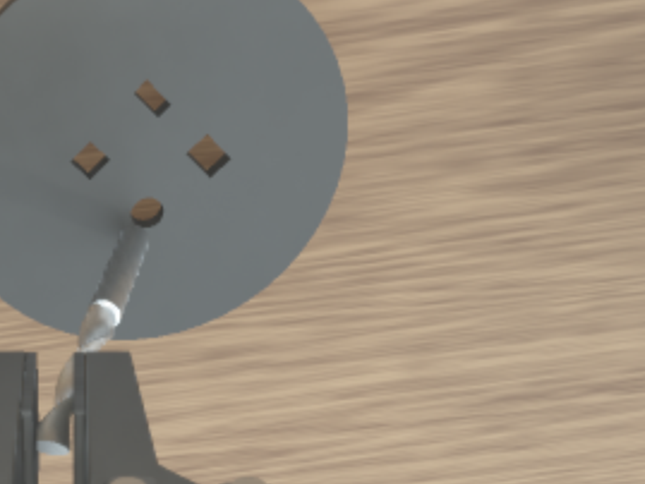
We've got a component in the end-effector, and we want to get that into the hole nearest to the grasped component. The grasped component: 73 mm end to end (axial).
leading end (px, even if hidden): [135, 237]
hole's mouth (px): [147, 213]
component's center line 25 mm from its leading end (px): [111, 296]
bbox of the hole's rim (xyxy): [130, 197, 163, 228]
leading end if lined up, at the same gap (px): [148, 217]
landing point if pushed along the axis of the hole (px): [134, 232]
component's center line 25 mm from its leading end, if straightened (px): [153, 296]
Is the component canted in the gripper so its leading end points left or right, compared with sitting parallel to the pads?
right
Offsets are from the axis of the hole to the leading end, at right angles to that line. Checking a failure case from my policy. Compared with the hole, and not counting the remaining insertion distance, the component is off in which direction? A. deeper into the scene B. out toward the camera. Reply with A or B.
A
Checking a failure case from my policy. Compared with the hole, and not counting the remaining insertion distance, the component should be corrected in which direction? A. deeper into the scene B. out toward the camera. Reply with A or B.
B
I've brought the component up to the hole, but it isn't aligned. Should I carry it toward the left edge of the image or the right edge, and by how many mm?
The right edge, 4.1 mm
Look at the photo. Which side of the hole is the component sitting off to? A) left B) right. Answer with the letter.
A
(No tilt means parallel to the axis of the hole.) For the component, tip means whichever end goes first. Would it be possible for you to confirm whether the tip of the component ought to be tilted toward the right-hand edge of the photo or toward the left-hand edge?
It ought to be tilted toward the left-hand edge.
